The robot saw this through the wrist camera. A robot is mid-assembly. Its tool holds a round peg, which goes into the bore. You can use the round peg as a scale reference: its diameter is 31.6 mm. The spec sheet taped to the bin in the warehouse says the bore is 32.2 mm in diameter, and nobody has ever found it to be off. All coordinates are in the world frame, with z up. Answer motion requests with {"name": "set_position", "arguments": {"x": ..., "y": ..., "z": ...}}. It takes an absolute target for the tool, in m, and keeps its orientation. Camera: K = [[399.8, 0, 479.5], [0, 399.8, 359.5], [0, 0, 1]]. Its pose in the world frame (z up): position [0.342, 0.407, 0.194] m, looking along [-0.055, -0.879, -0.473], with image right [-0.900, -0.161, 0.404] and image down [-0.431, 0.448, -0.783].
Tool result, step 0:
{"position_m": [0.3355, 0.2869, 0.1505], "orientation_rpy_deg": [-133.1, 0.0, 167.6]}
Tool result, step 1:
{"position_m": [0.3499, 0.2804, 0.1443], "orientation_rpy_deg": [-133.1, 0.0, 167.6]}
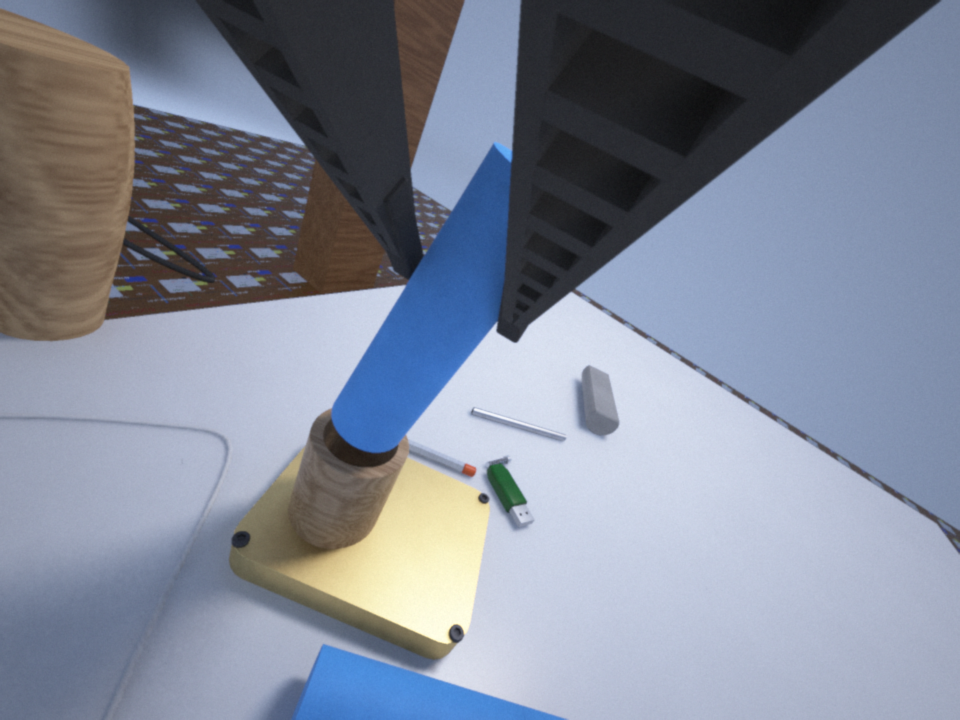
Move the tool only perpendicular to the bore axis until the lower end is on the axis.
{"name": "set_position", "arguments": {"x": 0.3499, "y": 0.2804, "z": 0.1443}}
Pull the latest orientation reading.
[-133.1, 0.0, 167.6]
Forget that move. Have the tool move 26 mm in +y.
{"name": "set_position", "arguments": {"x": 0.3499, "y": 0.3064, "z": 0.1443}}
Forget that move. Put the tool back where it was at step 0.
{"name": "set_position", "arguments": {"x": 0.3355, "y": 0.2869, "z": 0.1505}}
